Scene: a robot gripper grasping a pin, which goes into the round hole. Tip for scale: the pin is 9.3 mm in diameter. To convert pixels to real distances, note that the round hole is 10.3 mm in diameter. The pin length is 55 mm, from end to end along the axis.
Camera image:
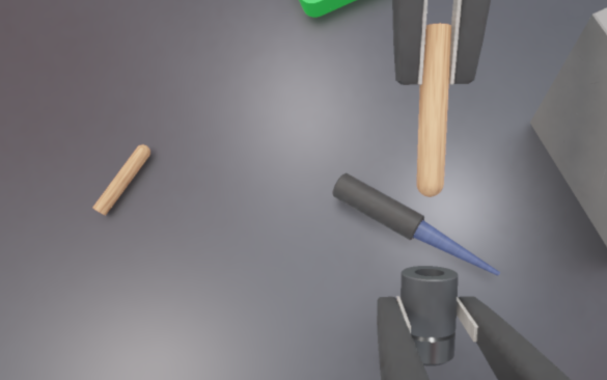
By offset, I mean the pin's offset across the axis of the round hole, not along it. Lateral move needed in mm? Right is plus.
0.8 mm
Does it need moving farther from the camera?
No.
